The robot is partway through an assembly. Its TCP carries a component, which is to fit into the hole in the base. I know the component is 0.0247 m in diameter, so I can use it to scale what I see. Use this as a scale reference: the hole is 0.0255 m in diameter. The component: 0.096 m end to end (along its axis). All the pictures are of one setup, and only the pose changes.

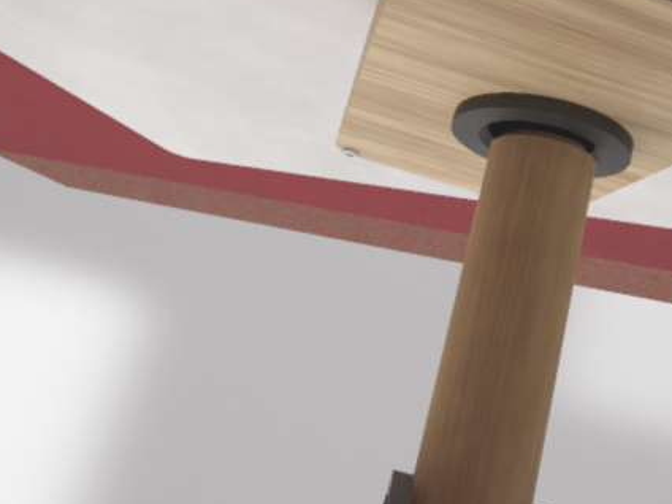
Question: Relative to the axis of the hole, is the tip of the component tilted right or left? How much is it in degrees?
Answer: 0°
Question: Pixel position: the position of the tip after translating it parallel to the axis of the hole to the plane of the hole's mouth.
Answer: (545, 144)

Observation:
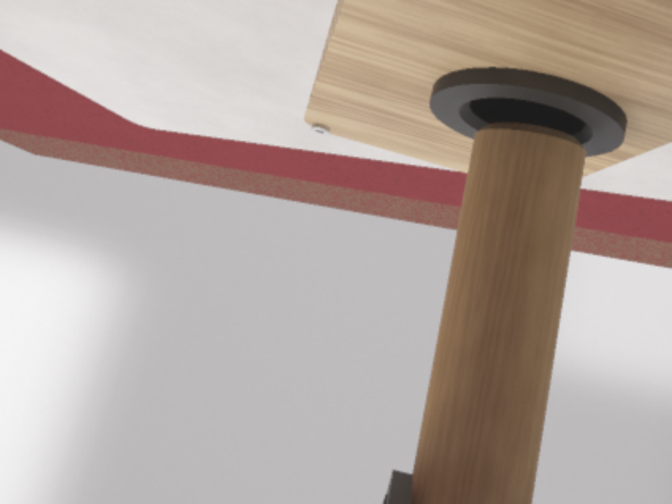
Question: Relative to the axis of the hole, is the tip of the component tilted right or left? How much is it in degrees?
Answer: left, 1°
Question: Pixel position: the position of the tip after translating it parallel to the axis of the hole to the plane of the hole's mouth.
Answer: (532, 129)

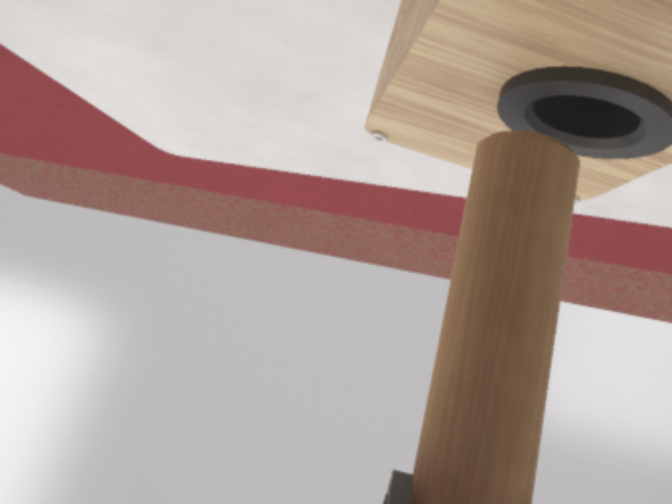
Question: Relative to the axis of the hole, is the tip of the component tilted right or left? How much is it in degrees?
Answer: left, 2°
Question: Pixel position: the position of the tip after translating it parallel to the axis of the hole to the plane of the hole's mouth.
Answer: (535, 115)

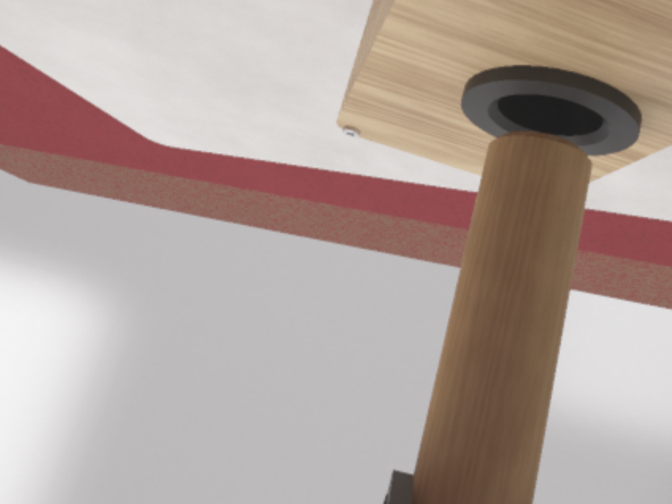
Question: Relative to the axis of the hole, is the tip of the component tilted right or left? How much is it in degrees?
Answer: 0°
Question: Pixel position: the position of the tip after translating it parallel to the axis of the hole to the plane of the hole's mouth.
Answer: (546, 121)

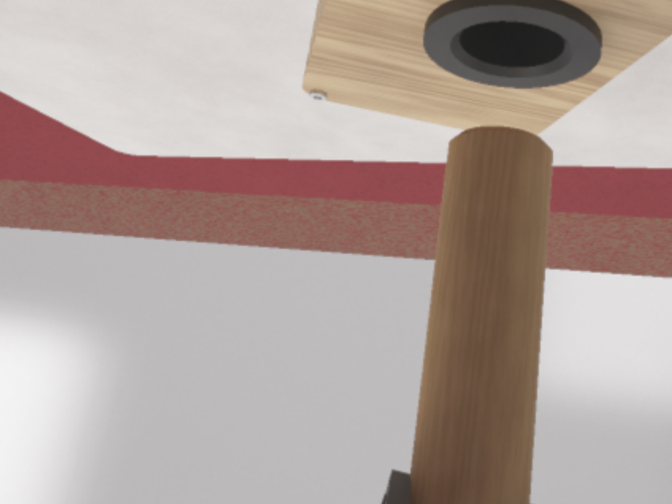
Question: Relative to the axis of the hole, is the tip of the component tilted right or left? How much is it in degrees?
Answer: 0°
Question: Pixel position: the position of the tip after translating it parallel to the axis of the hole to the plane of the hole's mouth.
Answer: (508, 58)
